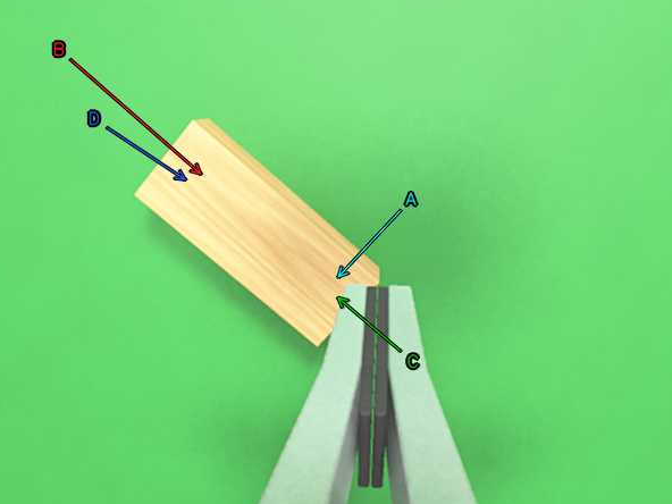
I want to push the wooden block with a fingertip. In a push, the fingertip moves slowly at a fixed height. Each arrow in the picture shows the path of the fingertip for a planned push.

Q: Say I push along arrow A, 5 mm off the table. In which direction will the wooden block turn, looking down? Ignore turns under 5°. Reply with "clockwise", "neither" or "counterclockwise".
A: clockwise
